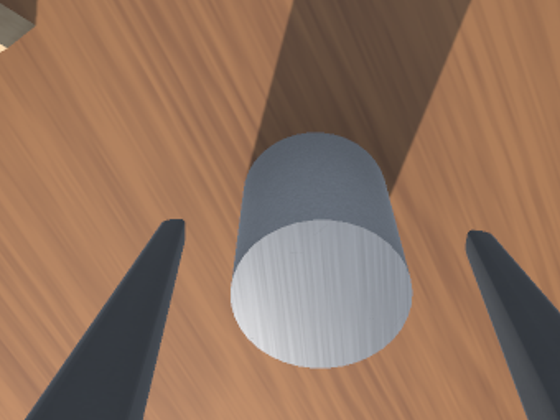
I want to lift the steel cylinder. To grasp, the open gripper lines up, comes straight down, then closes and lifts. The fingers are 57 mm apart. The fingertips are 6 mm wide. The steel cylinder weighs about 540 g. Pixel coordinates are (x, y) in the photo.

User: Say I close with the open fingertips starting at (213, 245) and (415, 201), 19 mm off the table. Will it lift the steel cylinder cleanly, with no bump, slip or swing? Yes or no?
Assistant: Yes
